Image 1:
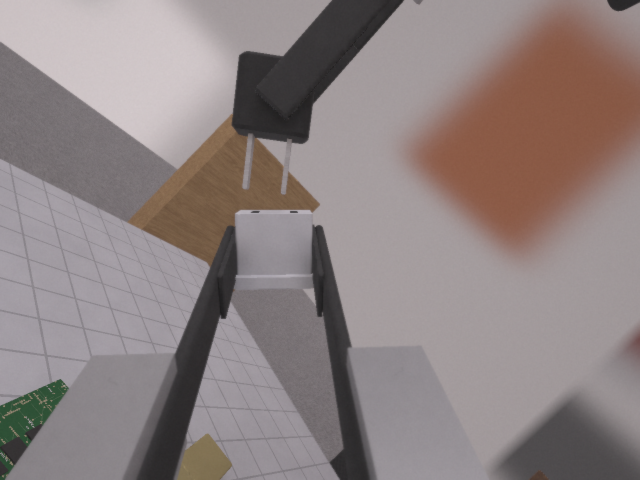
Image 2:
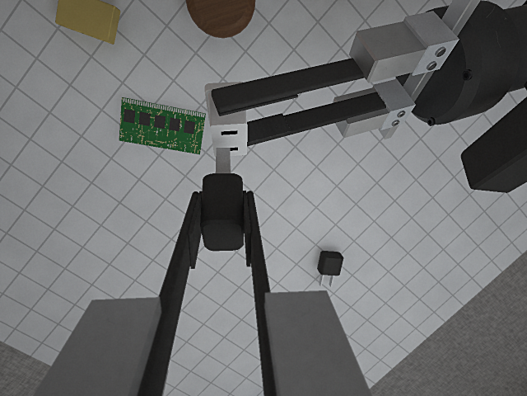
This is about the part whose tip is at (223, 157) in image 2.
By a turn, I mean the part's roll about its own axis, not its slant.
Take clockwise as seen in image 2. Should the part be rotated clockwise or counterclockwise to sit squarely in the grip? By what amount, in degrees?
0°
